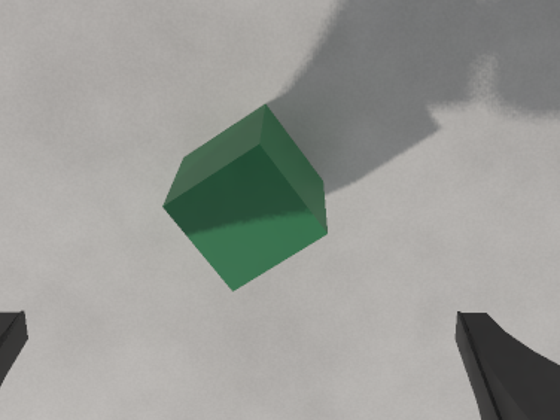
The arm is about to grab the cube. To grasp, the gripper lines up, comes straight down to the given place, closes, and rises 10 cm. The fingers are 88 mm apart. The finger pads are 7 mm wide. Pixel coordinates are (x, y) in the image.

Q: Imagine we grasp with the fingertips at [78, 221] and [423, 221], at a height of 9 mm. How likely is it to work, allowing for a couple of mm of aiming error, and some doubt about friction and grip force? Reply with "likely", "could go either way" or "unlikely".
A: could go either way
